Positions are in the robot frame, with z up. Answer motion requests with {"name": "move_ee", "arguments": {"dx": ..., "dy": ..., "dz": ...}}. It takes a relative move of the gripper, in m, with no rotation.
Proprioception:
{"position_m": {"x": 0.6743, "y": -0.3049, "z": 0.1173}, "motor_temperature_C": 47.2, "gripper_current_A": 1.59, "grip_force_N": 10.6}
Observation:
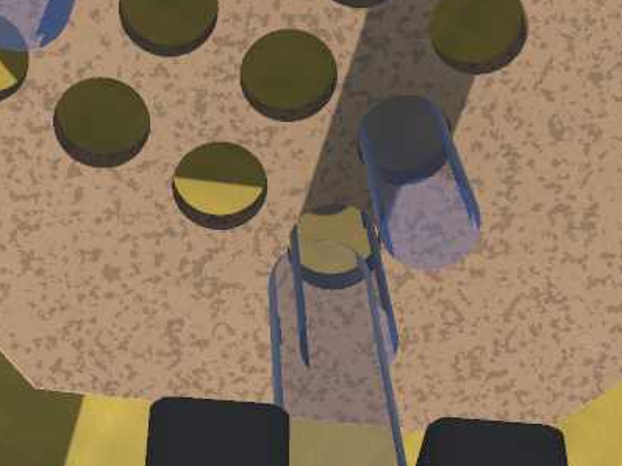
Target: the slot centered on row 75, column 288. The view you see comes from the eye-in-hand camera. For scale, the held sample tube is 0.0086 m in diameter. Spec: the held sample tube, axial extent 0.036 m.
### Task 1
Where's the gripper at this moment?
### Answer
{"x": 0.6743, "y": -0.3049, "z": 0.1173}
